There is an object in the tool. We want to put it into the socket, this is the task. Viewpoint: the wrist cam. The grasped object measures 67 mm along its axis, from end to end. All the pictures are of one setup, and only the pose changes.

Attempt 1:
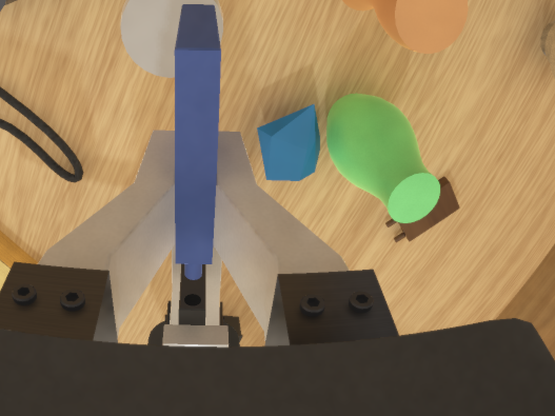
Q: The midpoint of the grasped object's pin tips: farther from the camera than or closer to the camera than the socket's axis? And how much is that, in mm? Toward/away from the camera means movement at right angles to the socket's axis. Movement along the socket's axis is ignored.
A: 0 mm
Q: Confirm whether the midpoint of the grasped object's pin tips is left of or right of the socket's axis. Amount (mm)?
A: 0 mm
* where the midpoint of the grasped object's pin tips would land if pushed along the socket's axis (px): [193, 264]

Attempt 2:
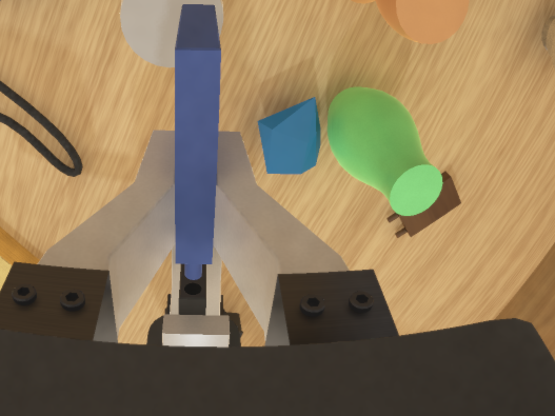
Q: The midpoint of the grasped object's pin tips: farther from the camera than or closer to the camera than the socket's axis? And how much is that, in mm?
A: 0 mm
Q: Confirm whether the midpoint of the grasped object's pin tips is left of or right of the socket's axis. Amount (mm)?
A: 0 mm
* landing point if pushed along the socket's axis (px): [193, 253]

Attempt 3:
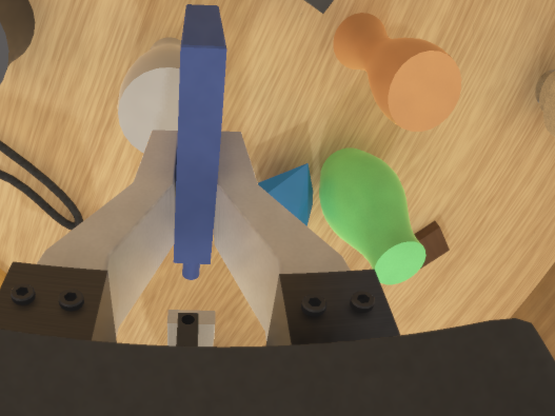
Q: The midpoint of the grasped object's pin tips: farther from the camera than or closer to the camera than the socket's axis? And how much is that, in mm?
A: farther, 8 mm
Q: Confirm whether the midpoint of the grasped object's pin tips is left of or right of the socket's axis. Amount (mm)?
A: right, 1 mm
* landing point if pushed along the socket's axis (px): [189, 335]

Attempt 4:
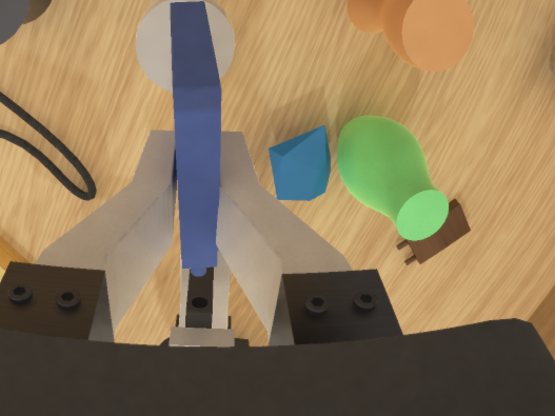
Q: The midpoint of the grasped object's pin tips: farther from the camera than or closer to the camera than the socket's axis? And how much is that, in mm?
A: farther, 3 mm
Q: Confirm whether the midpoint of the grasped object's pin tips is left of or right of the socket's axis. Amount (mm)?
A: left, 2 mm
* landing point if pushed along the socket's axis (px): [194, 263]

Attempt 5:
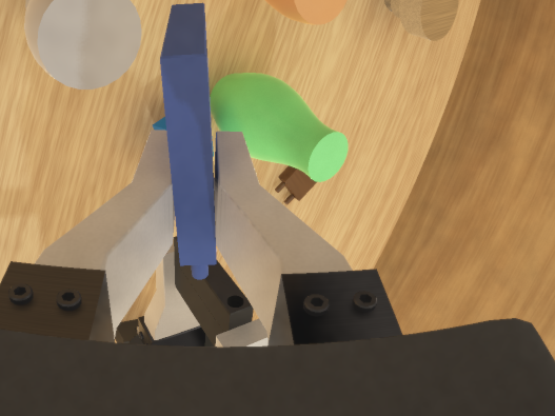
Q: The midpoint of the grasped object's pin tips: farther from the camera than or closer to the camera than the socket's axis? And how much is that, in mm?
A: farther, 4 mm
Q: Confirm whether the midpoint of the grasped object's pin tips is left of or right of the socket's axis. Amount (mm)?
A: left, 3 mm
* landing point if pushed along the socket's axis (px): [200, 259]

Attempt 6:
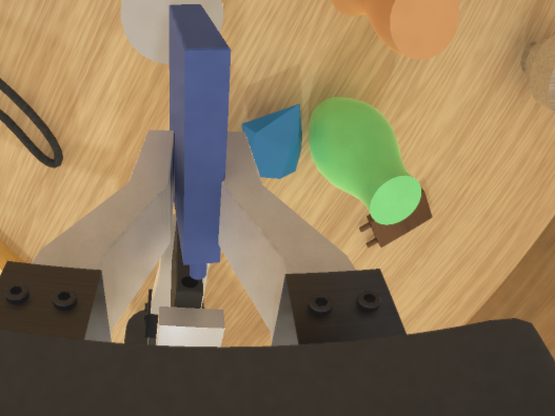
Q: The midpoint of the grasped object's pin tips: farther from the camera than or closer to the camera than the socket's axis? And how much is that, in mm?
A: closer, 2 mm
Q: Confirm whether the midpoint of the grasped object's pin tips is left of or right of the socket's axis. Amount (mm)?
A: 0 mm
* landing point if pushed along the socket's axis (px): [189, 252]
